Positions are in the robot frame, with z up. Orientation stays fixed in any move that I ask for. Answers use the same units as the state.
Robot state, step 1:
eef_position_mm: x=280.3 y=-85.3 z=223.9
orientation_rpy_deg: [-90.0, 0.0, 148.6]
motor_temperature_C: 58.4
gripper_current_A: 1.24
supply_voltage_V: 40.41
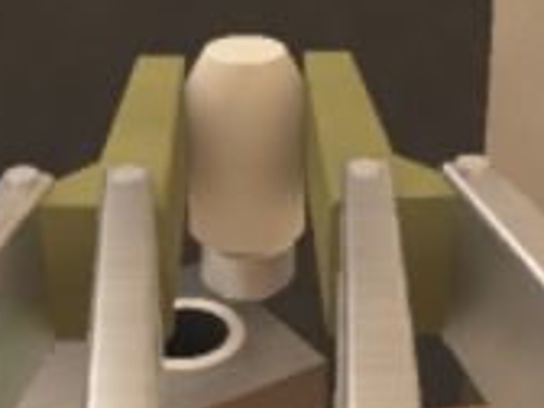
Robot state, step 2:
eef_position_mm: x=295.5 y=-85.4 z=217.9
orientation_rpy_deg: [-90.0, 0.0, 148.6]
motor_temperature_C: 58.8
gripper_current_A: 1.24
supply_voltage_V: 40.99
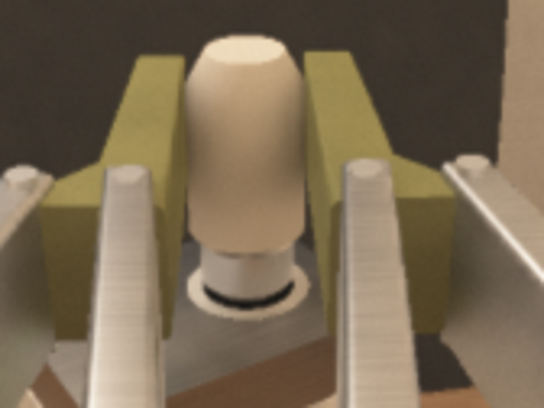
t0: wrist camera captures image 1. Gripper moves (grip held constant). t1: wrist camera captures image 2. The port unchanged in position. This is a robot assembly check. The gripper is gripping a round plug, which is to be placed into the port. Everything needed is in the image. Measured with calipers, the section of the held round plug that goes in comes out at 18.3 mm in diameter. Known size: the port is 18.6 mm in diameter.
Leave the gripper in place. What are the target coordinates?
x=295.5 y=-85.4 z=217.9
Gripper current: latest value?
1.24 A
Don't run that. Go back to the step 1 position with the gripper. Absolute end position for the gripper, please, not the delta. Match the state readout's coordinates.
x=280.3 y=-85.3 z=223.9
